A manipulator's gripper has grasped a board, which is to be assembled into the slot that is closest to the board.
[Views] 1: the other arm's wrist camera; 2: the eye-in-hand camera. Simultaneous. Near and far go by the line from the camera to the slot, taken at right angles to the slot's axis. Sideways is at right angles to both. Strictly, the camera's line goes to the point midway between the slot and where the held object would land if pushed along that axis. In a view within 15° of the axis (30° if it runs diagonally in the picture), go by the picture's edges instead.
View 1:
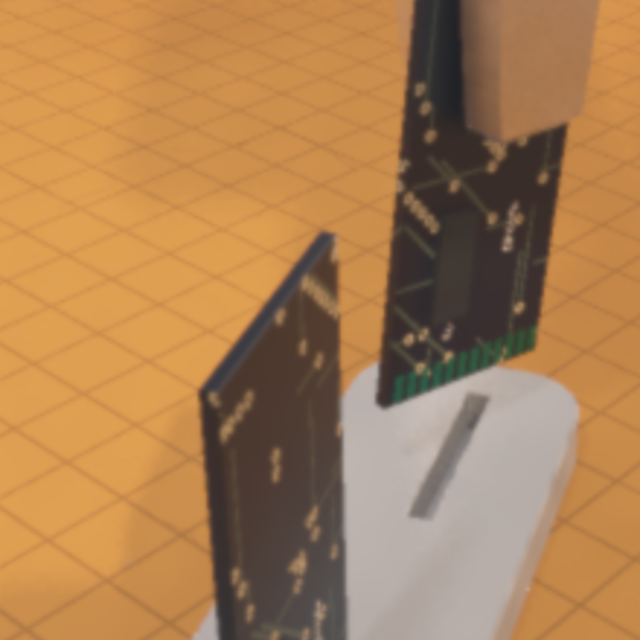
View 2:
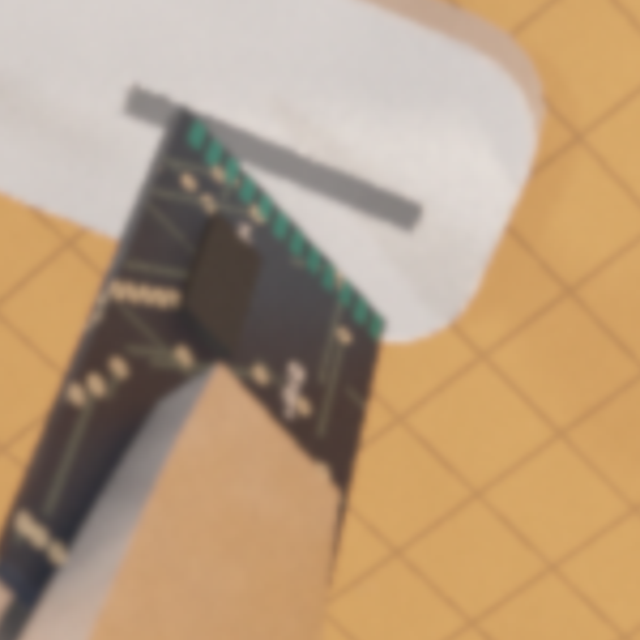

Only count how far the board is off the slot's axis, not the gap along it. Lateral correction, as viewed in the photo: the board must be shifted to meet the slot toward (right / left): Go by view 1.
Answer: Left
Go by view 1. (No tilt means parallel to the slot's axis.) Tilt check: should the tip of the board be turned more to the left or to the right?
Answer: right
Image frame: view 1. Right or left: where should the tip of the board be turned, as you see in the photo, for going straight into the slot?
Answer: right
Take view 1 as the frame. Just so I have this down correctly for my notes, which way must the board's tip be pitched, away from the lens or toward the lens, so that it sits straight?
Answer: Away
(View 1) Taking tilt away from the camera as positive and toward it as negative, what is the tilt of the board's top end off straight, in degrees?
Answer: +3.1°
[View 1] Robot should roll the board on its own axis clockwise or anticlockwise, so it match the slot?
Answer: anticlockwise
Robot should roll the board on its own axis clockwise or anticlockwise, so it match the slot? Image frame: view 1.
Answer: anticlockwise
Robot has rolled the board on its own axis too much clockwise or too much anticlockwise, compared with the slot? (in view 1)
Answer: clockwise
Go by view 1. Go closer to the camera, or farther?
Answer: Closer.
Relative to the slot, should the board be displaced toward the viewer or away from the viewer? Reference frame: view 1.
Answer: Toward the viewer
